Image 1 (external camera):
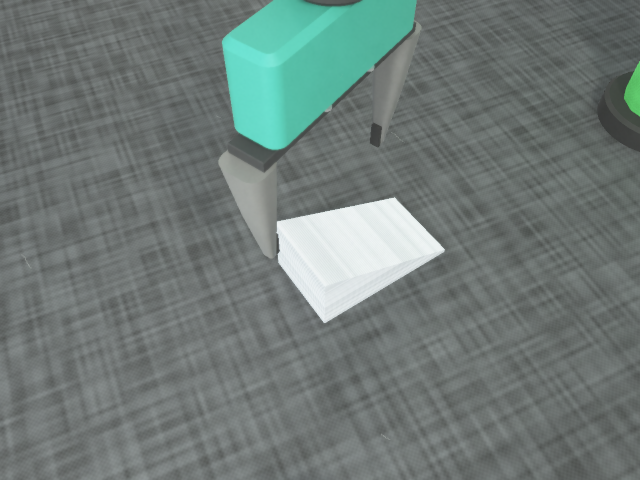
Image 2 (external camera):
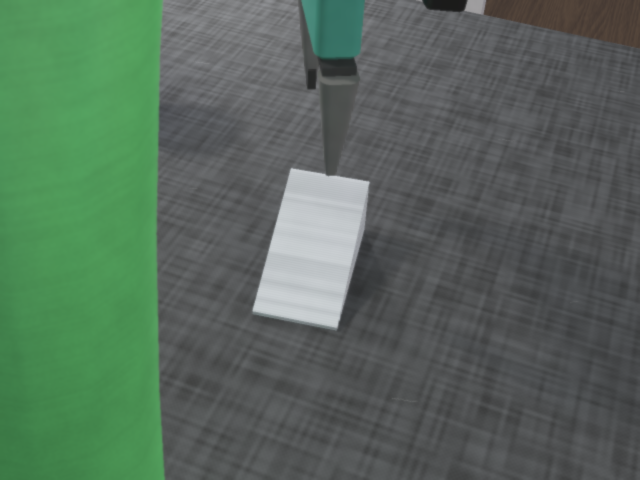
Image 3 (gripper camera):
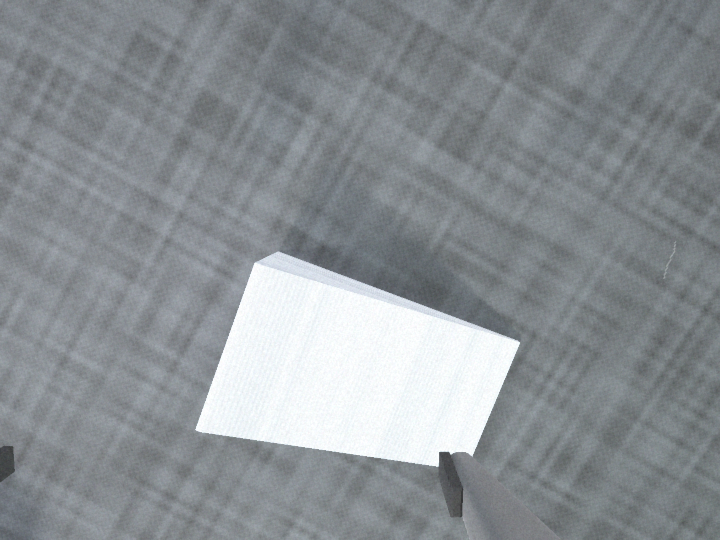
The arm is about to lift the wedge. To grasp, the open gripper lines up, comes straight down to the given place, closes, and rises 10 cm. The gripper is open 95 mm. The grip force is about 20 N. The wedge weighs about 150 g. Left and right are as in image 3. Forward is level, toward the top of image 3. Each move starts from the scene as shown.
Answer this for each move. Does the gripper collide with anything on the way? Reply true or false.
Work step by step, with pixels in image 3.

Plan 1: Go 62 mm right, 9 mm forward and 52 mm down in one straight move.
Path of the gripper's tip: (227, 460) to (458, 358)
Height above the table: 100 mm to 48 mm
Nothing is in the way.
Answer: false

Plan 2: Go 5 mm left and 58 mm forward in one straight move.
Path of the gripper's tip: (227, 460) to (197, 202)
Height above the table: 100 mm to 100 mm
Nothing is in the way.
Answer: false
